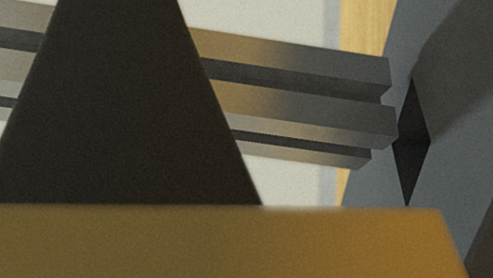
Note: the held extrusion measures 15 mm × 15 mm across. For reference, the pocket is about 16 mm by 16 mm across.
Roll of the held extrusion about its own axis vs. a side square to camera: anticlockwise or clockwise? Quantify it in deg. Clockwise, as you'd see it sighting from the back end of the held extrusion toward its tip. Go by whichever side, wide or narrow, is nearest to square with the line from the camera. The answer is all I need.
anticlockwise, 29°

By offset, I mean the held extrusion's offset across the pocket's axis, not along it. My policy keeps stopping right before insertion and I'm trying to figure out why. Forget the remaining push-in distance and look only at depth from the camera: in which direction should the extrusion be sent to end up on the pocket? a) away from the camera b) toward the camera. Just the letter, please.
b

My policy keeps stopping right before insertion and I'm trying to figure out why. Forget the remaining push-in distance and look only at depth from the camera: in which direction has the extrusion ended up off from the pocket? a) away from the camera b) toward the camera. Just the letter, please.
a

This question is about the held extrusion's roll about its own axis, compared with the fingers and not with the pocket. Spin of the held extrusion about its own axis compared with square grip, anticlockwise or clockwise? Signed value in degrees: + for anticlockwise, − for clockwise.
-21

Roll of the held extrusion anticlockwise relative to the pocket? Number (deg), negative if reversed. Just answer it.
-21

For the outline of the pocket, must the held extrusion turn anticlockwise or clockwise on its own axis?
anticlockwise

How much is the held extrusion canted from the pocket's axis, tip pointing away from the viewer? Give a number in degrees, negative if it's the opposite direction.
13

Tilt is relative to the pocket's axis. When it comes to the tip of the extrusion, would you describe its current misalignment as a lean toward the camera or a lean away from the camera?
Away
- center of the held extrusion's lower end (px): (372, 115)
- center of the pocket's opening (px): (409, 142)
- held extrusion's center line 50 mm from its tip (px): (91, 73)
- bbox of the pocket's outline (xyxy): [390, 76, 431, 210]
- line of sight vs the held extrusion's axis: 64°
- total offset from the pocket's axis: 5.9 mm
